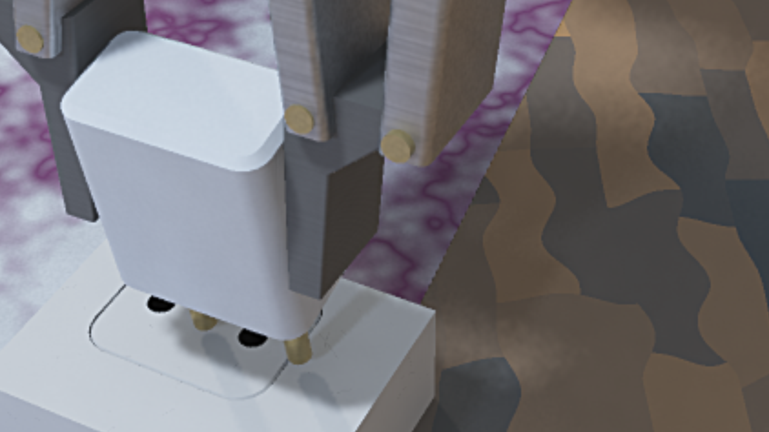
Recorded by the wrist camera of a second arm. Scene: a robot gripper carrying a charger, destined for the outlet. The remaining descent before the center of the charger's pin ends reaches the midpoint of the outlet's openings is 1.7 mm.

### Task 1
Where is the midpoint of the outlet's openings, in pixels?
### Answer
(206, 319)
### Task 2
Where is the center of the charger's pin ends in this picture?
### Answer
(252, 339)
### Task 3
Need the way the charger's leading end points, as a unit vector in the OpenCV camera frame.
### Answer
[0.09, 0.70, 0.71]
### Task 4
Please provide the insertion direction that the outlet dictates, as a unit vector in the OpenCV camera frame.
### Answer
[-0.01, 0.80, 0.60]
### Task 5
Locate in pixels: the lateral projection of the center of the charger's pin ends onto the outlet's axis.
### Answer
(206, 312)
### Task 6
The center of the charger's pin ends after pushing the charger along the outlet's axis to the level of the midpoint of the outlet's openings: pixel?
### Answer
(253, 345)
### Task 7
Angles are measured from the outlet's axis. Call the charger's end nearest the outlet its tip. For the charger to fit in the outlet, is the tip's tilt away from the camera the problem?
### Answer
Yes
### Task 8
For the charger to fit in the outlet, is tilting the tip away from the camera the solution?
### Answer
No
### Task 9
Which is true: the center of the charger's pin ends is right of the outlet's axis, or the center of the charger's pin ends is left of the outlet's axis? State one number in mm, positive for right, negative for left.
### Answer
8
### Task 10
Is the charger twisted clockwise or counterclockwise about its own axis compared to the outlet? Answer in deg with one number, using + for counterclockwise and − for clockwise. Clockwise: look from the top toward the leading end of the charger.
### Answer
0
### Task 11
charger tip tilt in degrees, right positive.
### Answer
7
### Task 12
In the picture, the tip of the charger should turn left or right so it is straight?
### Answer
left
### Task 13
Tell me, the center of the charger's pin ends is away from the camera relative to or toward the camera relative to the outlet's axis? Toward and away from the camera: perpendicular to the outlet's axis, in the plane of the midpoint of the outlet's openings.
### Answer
Toward
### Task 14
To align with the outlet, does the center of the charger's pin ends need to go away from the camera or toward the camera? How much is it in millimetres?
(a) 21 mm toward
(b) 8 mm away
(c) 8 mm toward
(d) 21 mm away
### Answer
b
